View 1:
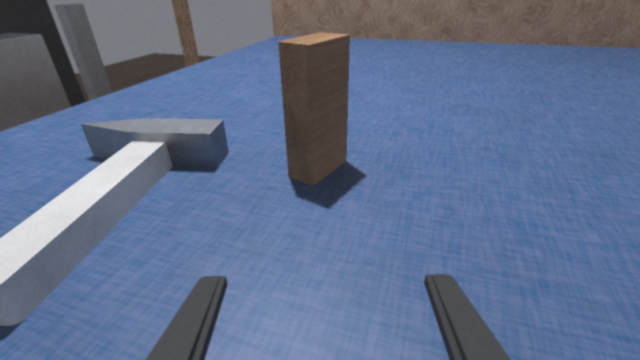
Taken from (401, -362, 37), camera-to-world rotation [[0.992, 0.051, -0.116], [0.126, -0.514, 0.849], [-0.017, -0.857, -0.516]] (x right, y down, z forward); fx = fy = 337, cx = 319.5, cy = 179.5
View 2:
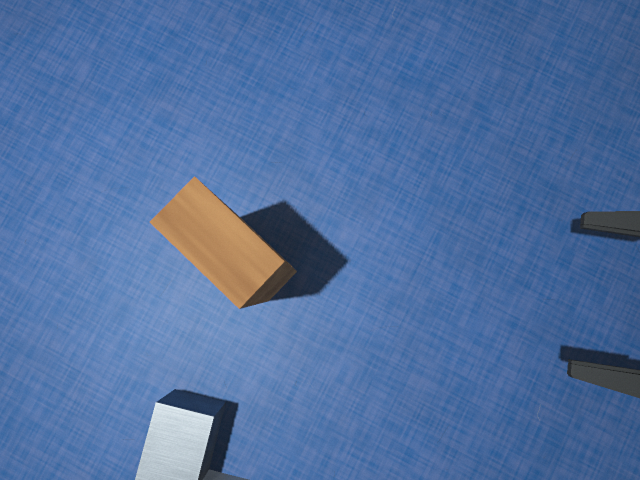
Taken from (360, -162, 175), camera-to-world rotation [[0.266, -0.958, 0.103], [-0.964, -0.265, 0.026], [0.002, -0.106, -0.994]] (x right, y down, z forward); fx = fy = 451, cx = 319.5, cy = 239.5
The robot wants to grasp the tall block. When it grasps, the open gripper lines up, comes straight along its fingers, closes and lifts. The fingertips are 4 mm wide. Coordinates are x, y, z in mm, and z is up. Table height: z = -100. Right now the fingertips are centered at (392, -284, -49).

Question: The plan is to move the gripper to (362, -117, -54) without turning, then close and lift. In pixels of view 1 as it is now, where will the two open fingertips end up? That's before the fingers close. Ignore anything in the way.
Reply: (269, 115) and (353, 114)

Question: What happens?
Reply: It's held firmly, and lifts cleanly.

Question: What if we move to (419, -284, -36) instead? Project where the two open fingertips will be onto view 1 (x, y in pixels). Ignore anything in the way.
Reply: (306, 258) and (522, 256)

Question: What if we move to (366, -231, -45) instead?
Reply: (214, 182) and (353, 180)
